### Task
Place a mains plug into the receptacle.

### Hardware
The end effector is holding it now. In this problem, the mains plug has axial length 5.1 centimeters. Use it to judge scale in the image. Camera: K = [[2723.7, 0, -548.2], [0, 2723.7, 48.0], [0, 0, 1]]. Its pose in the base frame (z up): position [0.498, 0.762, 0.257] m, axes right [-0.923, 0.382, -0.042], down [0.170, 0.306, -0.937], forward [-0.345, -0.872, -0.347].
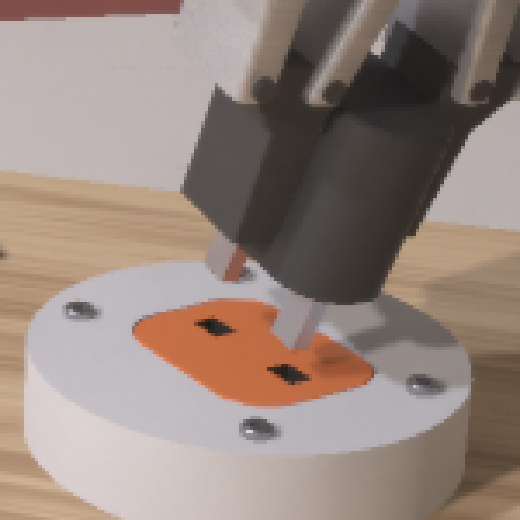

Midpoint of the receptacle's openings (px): [251, 350]
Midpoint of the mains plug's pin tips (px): [253, 307]
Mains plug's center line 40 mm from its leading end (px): [331, 127]
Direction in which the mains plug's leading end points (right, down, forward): [-0.22, 0.86, 0.46]
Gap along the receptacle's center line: 8.9 mm
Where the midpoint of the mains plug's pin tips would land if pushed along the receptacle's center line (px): [250, 349]
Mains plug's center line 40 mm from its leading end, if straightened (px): [266, 109]

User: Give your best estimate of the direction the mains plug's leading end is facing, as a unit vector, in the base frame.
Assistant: [0.19, -0.22, -0.96]

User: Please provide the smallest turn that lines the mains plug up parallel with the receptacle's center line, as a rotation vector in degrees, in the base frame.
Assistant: [13, 11, 0]

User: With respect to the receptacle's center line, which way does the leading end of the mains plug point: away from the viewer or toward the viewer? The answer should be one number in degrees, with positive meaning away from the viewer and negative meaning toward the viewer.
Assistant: +3

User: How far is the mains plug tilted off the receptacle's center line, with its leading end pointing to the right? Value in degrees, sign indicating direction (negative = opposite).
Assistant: -17

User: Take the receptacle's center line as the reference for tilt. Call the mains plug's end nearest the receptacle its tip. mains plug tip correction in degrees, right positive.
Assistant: 17

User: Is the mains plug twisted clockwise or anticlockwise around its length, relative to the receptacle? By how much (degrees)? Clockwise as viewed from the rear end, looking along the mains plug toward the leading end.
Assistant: 0°
